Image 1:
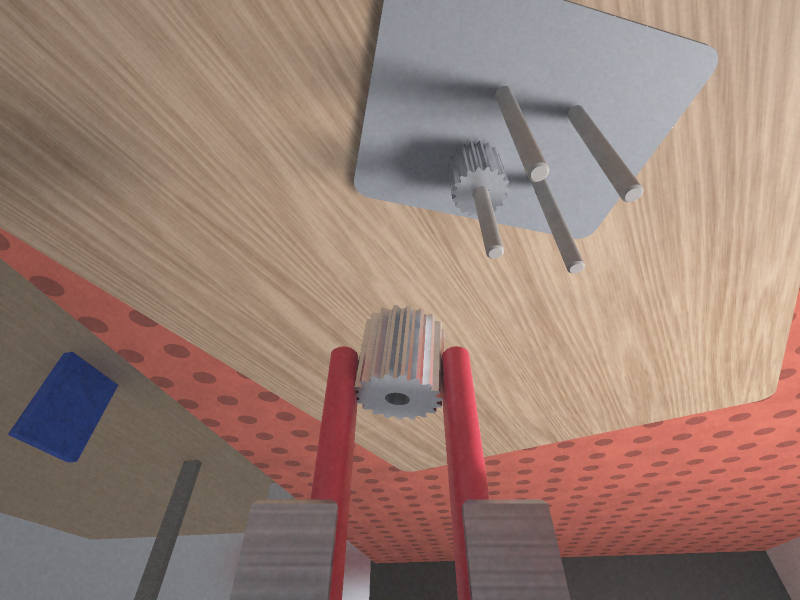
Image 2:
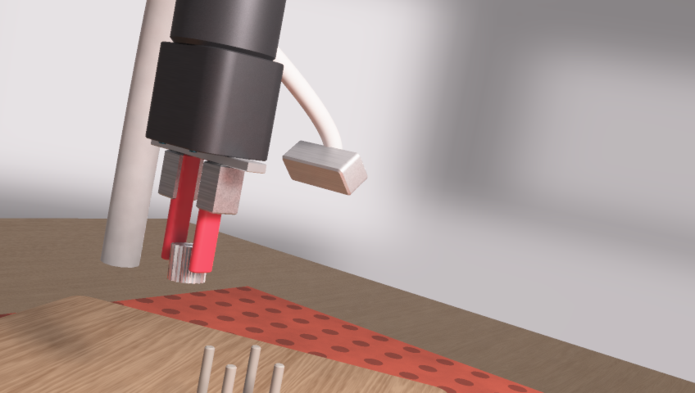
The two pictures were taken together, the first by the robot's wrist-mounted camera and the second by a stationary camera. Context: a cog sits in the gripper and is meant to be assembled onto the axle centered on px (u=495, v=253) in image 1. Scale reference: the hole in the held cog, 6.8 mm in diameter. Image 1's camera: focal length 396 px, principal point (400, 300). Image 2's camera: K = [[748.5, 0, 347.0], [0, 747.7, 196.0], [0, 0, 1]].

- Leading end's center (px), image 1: (404, 331)
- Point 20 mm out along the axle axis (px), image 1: (505, 293)
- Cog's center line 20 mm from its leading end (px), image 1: (398, 388)
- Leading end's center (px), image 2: (186, 280)
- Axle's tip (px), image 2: (210, 346)
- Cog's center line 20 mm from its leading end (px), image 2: (189, 249)
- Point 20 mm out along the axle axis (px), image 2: (215, 316)
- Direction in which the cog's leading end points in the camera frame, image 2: [-0.12, 0.99, 0.03]
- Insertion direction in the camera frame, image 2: [-0.19, 0.98, 0.09]
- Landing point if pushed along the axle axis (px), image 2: (177, 330)
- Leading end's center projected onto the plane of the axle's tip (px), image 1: (403, 258)
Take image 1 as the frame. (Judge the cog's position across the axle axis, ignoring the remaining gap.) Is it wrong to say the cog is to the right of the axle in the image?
Yes
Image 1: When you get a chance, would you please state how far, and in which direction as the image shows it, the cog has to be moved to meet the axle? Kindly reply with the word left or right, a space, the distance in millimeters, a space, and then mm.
right 33.1 mm
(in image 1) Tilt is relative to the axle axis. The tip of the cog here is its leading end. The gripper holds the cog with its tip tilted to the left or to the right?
The tip is tilted to the right.
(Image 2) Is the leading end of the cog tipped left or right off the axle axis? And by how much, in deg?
Right, 3.2°
